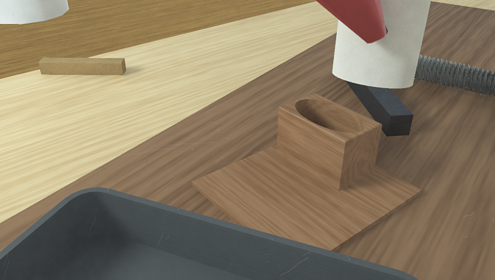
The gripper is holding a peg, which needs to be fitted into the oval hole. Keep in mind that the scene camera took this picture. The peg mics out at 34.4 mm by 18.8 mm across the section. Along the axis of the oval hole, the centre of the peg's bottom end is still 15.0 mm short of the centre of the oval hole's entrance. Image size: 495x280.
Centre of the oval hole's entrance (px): (328, 114)
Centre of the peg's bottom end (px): (371, 77)
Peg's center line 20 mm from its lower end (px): (378, 32)
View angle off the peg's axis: 68 degrees
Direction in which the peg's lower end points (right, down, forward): [-0.01, 0.86, 0.51]
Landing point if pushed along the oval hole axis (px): (366, 108)

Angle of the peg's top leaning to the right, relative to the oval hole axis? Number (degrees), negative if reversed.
0

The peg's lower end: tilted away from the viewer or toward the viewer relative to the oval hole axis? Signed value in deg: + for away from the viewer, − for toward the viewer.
-1

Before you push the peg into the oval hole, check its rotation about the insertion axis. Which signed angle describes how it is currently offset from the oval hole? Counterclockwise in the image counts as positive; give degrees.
+27°

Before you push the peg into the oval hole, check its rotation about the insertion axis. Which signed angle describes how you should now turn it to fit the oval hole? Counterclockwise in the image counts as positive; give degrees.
-27°

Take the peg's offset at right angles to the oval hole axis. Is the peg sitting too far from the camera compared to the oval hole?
Yes

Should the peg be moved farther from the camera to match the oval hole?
No

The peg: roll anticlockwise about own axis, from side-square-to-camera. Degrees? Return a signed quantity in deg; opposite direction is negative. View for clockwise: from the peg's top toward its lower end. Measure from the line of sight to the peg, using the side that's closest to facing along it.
-7
